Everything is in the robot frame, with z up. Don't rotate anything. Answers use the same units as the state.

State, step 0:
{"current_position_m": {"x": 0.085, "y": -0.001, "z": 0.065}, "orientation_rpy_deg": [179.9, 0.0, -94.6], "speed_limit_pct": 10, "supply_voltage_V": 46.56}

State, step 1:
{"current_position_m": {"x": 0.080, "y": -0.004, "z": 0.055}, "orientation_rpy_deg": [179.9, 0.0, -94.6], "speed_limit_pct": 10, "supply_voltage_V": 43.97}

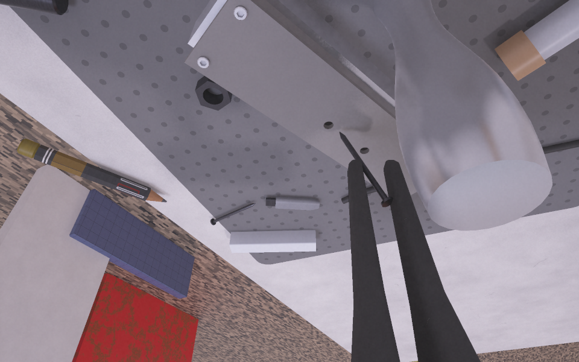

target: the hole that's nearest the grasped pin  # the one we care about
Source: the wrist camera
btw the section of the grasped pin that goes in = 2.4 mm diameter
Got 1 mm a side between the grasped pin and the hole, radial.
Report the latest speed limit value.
10%

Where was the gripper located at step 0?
{"x": 0.085, "y": -0.001, "z": 0.065}

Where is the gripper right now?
{"x": 0.080, "y": -0.004, "z": 0.055}
